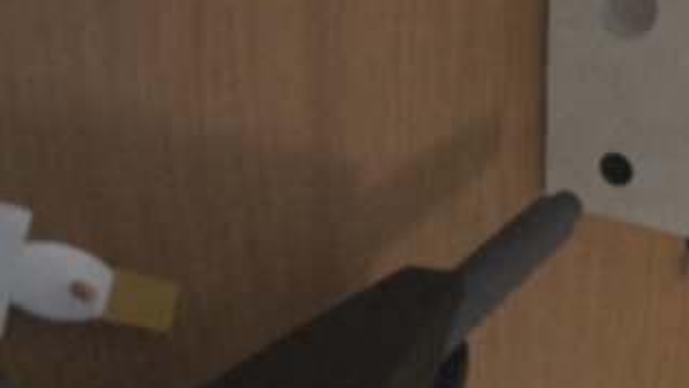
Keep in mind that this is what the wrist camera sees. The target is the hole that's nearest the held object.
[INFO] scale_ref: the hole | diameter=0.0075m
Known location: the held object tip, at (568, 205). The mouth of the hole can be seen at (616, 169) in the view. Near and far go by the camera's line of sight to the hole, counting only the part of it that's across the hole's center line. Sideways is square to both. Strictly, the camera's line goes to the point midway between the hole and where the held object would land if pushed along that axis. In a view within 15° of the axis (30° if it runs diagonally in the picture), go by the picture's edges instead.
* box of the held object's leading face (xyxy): [552, 189, 583, 221]
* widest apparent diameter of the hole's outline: 37 px
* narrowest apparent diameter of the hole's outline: 31 px
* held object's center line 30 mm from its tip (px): (481, 282)
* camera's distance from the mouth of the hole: 17.7 cm
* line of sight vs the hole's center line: 35 degrees
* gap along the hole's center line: 16.0 mm
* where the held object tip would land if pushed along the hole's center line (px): (605, 170)

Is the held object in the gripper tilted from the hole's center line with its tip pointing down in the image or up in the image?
down

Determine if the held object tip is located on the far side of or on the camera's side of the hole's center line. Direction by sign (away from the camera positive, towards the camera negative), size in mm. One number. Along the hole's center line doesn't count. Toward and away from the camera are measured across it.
2.2

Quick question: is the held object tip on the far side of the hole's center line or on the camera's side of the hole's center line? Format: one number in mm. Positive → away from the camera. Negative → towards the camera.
2.2

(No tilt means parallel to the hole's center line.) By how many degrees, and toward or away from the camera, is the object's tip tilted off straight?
2 degrees, away from the camera.
